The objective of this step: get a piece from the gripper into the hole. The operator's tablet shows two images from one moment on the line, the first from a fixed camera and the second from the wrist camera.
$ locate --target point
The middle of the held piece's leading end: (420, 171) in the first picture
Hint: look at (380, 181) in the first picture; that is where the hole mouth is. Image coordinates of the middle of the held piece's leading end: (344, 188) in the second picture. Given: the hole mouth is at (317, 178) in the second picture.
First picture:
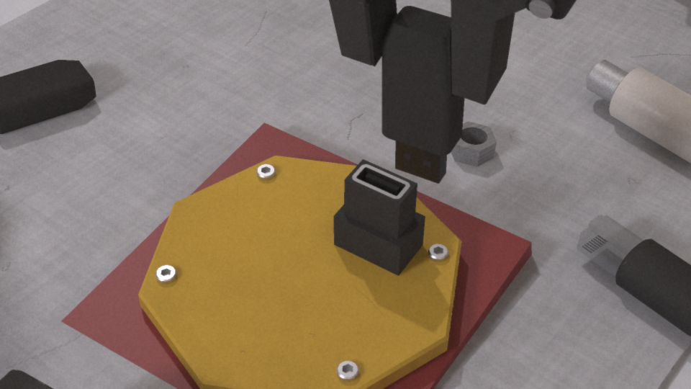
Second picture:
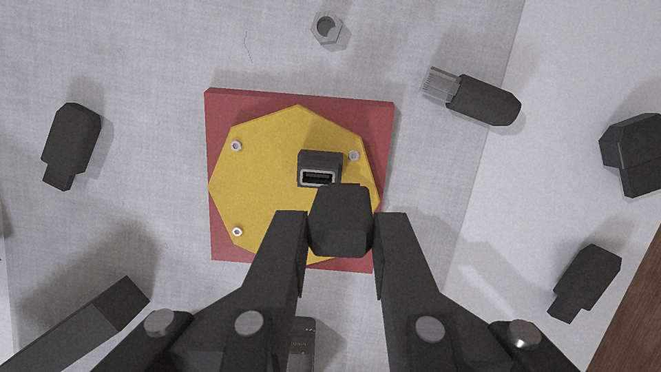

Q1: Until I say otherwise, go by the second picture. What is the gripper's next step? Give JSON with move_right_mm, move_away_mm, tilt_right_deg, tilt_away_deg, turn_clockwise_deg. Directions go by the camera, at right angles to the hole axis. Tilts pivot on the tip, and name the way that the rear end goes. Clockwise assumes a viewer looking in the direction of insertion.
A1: {"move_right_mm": -11.2, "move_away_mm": 0.4, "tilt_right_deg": 2, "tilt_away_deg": 0, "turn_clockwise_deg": 4}
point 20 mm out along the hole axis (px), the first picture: (383, 123)
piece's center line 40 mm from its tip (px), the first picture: (425, 40)
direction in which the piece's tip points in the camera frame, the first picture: [0.02, 0.71, 0.71]
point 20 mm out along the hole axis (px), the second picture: (313, 194)
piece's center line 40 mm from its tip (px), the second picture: (339, 234)
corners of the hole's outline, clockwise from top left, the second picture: (302, 171), (332, 173), (331, 185), (302, 182)
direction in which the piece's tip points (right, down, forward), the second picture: [0.07, -0.30, 0.95]
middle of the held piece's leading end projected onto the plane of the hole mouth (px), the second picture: (344, 180)
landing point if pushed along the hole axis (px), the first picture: (418, 198)
